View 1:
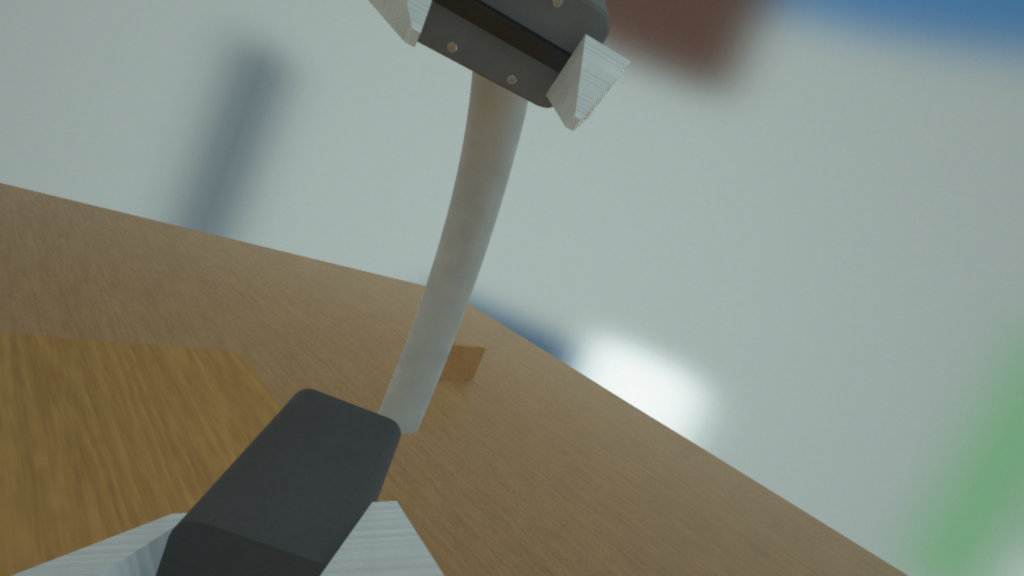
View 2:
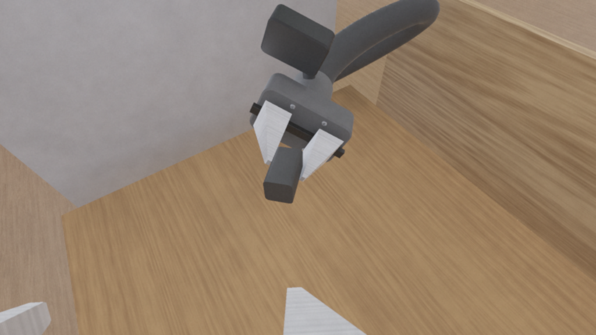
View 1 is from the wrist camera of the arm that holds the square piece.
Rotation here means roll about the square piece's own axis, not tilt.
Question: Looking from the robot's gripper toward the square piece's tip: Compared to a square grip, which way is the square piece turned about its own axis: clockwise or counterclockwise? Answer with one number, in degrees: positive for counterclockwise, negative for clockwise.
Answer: -26.7
